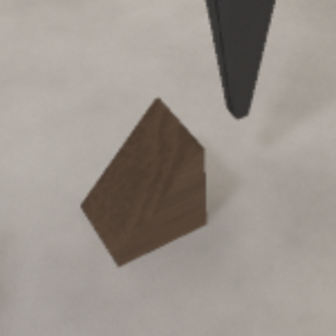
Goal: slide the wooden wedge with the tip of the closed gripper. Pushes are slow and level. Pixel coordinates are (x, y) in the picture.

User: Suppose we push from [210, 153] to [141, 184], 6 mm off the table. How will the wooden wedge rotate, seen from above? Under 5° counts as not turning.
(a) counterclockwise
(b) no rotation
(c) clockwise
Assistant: a
